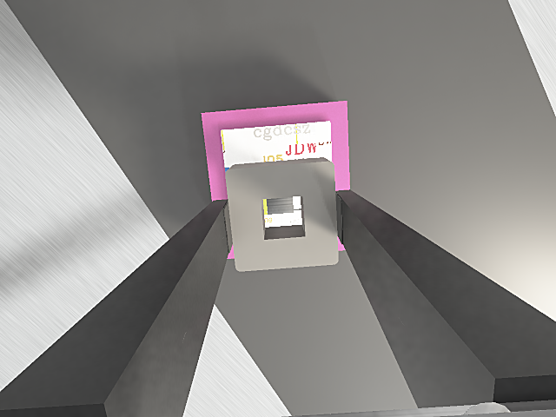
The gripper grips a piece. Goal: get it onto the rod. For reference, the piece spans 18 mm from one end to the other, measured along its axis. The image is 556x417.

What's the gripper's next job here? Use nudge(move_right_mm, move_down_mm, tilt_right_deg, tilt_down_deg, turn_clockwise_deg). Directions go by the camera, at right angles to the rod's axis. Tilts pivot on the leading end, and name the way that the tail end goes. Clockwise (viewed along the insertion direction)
nudge(-1.0, -0.9, 0, 0, 0)
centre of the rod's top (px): (279, 200)
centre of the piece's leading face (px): (282, 207)
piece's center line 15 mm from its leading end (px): (283, 216)
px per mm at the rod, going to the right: 2.2
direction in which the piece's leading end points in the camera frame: [0.00, -0.22, 0.98]
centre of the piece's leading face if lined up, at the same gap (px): (280, 205)
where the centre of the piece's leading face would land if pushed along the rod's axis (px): (281, 202)
